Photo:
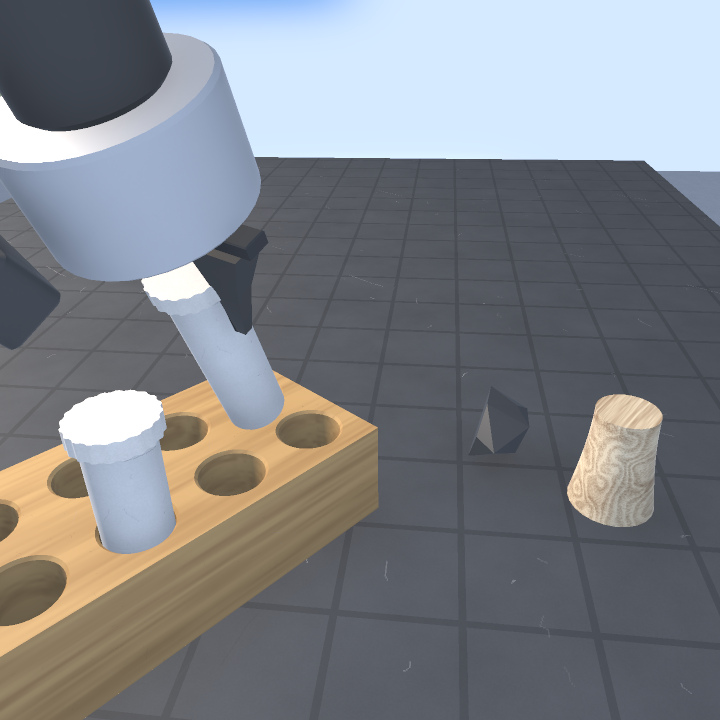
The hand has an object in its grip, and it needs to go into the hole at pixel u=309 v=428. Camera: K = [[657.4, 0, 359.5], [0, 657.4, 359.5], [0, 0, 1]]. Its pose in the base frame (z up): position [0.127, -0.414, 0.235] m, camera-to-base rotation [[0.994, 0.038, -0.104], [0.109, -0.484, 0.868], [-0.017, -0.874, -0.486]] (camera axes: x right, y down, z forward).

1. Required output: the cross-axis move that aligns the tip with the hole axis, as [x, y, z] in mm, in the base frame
[27.9, -9.1, 0.0]
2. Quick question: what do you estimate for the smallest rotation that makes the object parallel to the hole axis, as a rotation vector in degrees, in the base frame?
[-22, 7, 0]
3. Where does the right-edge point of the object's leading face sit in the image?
(281, 400)
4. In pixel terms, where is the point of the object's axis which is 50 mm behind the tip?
(223, 341)
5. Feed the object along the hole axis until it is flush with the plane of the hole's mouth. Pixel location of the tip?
(257, 415)
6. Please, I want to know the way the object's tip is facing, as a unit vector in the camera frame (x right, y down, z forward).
[0.18, 0.63, 0.75]
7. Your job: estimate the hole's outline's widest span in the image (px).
62 px
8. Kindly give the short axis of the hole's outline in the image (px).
35 px
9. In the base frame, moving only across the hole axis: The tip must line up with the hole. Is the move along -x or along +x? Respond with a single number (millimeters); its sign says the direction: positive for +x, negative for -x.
27.9
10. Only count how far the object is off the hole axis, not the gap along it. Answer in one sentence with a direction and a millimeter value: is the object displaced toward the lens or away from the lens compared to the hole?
It is displaced 16.0 mm away from the lens.
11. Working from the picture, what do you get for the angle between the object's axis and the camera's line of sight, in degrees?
41°
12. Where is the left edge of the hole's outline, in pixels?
(278, 431)
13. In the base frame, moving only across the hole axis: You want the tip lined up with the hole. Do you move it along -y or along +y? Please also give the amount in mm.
-y, 9.1 mm
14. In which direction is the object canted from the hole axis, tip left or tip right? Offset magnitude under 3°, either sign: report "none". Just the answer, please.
right
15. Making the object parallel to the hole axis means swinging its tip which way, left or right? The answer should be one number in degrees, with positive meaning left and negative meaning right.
12
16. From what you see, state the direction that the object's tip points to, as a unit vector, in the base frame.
[0.12, 0.37, -0.92]
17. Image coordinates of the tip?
(256, 406)
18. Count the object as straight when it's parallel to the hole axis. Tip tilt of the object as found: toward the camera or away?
As found, the tip is tilted 19° away from the camera.
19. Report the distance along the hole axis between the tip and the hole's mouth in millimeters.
5.2 mm
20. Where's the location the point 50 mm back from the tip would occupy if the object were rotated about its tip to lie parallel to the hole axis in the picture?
(246, 315)
